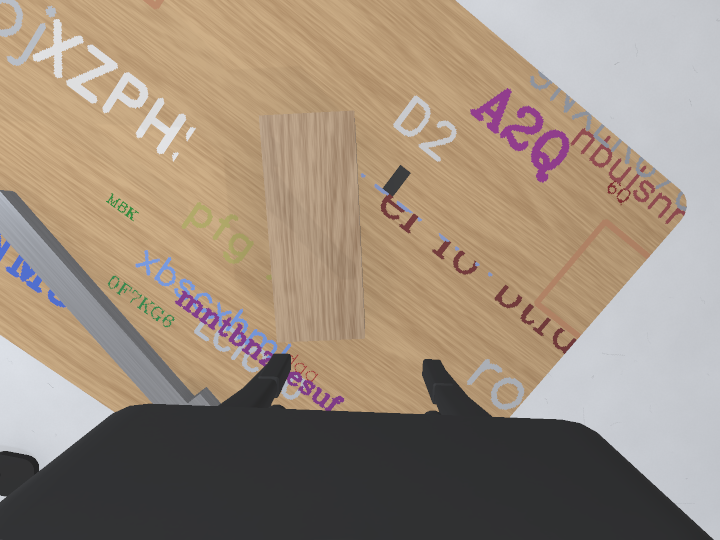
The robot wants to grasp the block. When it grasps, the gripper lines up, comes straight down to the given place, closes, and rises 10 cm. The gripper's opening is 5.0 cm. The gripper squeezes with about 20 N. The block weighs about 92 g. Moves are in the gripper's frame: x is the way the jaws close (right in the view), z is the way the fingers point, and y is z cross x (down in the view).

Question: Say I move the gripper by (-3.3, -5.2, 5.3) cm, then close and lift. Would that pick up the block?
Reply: No.

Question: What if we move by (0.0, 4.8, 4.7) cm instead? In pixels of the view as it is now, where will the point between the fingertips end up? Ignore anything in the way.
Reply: (354, 420)

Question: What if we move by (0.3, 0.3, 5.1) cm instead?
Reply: (362, 334)

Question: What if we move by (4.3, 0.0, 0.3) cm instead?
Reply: (467, 366)

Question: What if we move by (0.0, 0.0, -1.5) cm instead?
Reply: (356, 382)

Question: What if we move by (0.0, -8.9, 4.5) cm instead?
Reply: (365, 146)

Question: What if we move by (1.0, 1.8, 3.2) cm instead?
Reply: (377, 376)

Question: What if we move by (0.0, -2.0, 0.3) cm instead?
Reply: (358, 312)

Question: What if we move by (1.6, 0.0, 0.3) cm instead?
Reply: (397, 363)
